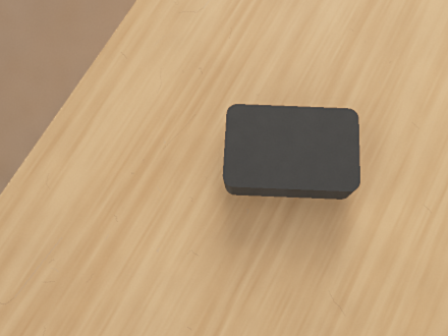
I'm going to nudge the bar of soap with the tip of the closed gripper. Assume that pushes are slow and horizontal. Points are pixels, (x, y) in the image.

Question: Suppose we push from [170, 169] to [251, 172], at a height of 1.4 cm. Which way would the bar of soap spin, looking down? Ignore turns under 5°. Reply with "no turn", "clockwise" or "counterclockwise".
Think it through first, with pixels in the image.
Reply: In the image, it goes mostly right.
The center of mass is at [290, 152].
The push's line passes below the center of mass.
Pushing right, below the center of mass, turns it counterclockwise.
Answer: counterclockwise
